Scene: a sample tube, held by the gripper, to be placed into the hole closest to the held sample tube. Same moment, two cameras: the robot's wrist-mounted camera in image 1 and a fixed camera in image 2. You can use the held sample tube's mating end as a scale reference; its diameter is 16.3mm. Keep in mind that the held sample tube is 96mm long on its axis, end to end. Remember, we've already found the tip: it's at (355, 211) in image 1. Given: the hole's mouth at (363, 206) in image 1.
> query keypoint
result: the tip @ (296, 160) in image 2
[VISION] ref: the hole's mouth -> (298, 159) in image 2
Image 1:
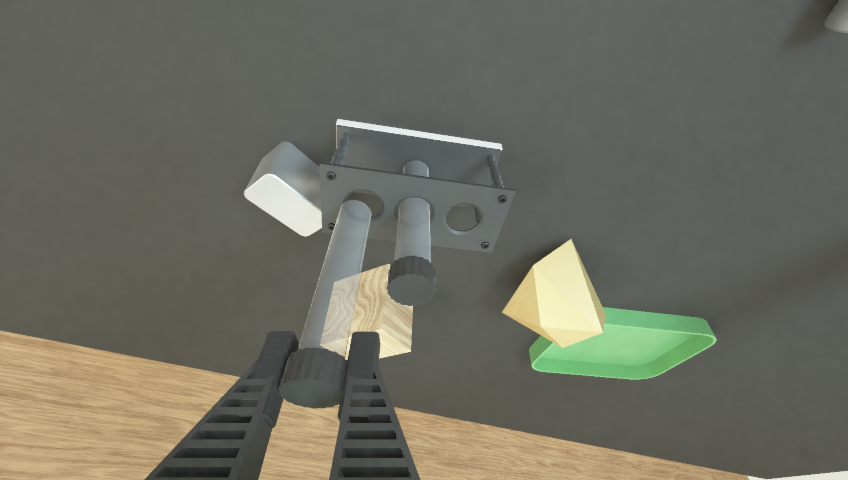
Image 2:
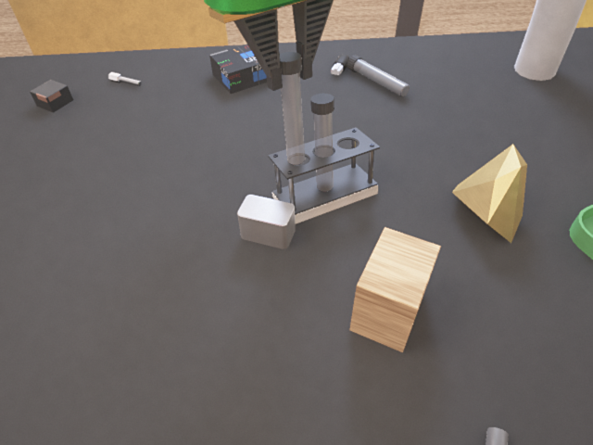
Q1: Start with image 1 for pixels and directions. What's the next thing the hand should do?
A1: Shift the sample tube 3.3 mm to the right and 3.4 mm nearer to the camera. Then guide it straight in.
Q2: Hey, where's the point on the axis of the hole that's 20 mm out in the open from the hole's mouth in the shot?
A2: (358, 231)
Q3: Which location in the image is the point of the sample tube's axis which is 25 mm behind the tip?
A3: (348, 244)
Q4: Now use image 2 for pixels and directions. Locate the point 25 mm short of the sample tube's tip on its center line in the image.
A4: (294, 136)
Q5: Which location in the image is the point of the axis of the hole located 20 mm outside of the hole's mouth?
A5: (297, 140)
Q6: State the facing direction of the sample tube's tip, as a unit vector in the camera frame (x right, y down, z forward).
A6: [0.07, 0.75, 0.66]
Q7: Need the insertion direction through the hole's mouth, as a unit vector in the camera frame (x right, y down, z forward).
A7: [0.07, 0.75, 0.66]
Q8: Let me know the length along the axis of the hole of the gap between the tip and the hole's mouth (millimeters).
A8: 1.5 mm
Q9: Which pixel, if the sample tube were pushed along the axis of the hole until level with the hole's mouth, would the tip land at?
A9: (296, 161)
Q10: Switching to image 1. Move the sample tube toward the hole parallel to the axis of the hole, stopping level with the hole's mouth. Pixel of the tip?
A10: (356, 210)
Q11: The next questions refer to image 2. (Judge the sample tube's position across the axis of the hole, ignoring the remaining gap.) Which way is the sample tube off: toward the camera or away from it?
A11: Toward the camera, 4.1 mm.
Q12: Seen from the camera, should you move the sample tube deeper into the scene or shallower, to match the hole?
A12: Deeper
